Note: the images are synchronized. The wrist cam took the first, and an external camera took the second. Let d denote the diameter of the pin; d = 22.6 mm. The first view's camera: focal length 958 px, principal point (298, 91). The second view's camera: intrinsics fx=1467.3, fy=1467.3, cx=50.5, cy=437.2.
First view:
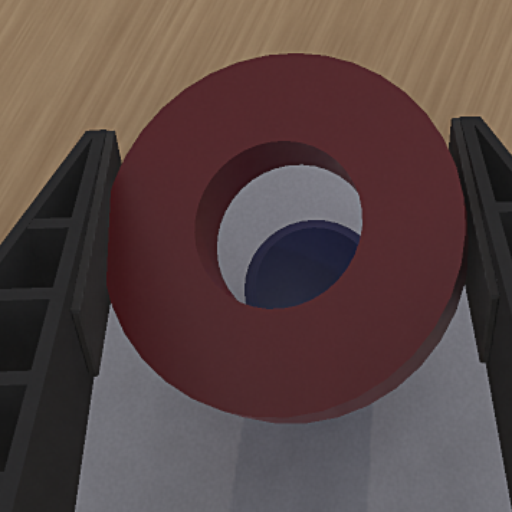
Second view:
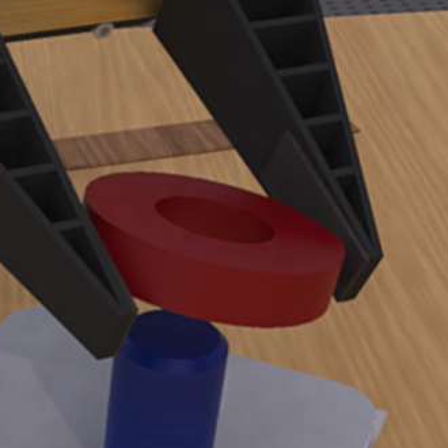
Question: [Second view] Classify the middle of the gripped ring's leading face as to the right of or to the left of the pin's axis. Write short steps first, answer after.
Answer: Leading end at (200, 271), pin at (173, 333)
Gap along the axis ≈ 14.6 mm
Pushed straight on, it lands at (191, 336)
Its miss has a component of 18.9 px to the right
Scale that way ≈ 5.1 px/mm
Offset = 18.9 / 5.1 = 3.7 mm
=> Right

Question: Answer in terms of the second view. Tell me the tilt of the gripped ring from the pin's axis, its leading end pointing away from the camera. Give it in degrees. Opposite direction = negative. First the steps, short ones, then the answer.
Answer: Leading end at (200, 271)
10 mm back along its center line: (214, 222)
If it were straight, that would be at (207, 224)
The difference has a component of 4.0 px further from the camera
At about 2.47 px/mm, that's 4.0 / 2.47 = 1.6 mm
Its tail end leans asin(1.6 / 10) = 9° that way, so its leading end points nearer to the camera
=> -9

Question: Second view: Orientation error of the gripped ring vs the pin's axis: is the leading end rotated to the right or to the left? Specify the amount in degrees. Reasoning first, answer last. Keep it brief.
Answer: Leading end at (200, 271)
10 mm back along its center line: (214, 222)
If it were straight, that would be at (207, 224)
The difference has a component of 6.5 px to the right
At about 5.37 px/mm, that's 6.5 / 5.37 = 1.2 mm
Its tail end leans asin(1.2 / 10) = 7° that way, so its leading end points to the left
=> 7 degrees left
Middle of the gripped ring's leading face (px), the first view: (294, 241)
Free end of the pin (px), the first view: (315, 284)
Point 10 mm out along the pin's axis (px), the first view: (315, 265)
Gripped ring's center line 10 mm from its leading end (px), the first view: (278, 223)
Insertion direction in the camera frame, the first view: [0.02, 0.45, 0.89]
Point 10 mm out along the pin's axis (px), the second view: (178, 289)
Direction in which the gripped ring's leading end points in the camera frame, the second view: [-0.20, 0.87, 0.45]
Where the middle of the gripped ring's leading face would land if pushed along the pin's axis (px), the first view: (296, 270)
